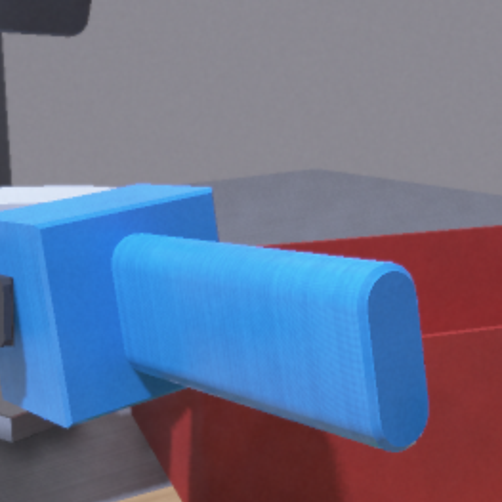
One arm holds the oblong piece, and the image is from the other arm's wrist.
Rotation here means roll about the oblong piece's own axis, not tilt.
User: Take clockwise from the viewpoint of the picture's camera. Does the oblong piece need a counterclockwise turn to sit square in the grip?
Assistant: no
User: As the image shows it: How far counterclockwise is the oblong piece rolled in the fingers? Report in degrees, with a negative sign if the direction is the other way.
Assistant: 9
